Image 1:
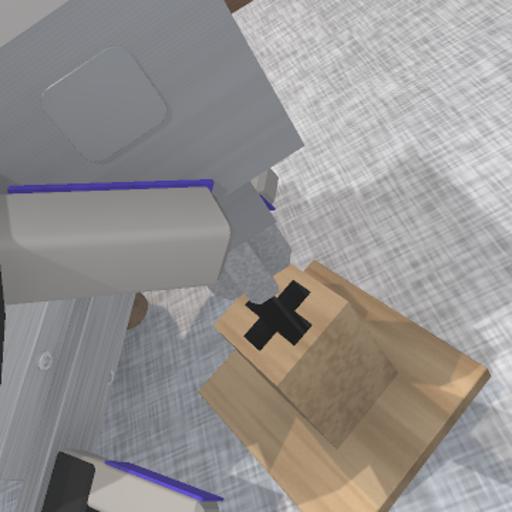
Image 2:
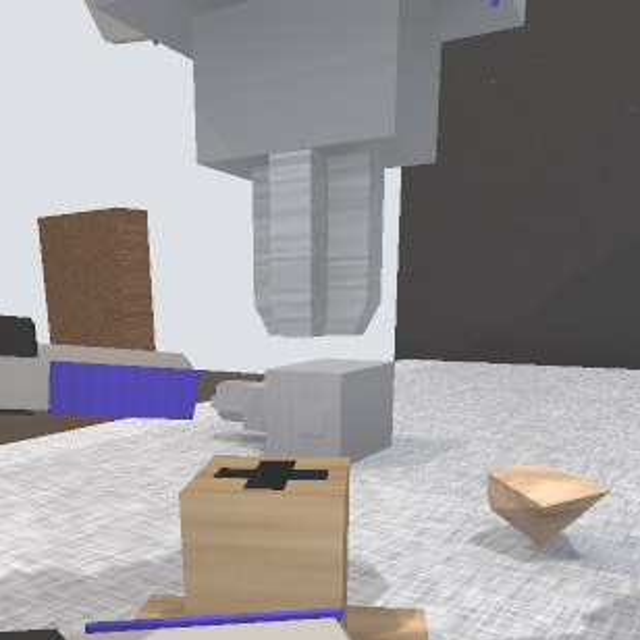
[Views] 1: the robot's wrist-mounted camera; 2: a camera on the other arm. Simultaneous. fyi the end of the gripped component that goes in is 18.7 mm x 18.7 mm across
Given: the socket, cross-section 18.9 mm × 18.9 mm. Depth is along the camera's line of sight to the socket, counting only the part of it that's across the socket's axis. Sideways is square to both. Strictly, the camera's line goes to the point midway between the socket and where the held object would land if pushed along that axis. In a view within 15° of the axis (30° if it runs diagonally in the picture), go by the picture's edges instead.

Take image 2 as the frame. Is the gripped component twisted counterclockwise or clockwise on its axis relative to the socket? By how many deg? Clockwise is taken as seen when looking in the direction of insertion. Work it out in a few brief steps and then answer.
Across its tip, its midline runs from (276, 335) to (358, 335)
Matched to the socket, that would run from (272, 336) to (360, 334)
So it's rolled about 19° clockwise
=> clockwise, 19°
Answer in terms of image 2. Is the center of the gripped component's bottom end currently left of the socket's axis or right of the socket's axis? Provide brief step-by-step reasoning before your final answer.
Tip at (316, 335), socket at (271, 473)
Gap along the axis ≈ 22.6 mm
Pushed straight in, it lands at (315, 473)
Its miss has a component of 44.0 px right
Scale that way ≈ 5.97 px/mm
Offset = 44.0 / 5.97 = 7.4 mm
=> right
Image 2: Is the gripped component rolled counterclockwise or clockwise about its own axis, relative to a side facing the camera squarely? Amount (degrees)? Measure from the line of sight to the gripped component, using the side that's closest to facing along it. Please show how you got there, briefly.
Across its tip, its midline runs from (276, 335) to (358, 335)
Square to the camera, that would run from (272, 336) to (360, 334)
So it's rolled about 24° clockwise
=> clockwise, 24°
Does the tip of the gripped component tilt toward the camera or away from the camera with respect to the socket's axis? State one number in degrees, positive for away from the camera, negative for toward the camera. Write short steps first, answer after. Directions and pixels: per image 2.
If it were straight, the gripped component would be seen about 86° from end-on
It's seen about 88° from end-on
Its top leans 88 - 86 = 2° away from the camera, so its tip points toward the camera
=> -2
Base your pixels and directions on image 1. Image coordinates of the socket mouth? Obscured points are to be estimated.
(277, 314)
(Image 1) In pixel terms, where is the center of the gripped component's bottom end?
(257, 275)
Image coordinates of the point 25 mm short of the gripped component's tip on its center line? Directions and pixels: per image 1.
(203, 202)
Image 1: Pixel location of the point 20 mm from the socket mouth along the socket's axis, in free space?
(239, 269)
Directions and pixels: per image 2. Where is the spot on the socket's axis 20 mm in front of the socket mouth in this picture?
(269, 352)
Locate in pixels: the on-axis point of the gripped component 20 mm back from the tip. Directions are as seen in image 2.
(317, 199)
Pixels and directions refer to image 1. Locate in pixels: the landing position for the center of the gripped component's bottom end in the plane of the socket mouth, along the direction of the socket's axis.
(299, 327)
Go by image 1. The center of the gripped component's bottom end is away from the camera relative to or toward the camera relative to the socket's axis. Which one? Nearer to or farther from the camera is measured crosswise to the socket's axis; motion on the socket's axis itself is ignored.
toward
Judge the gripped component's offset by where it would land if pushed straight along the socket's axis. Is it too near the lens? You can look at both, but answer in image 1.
Yes
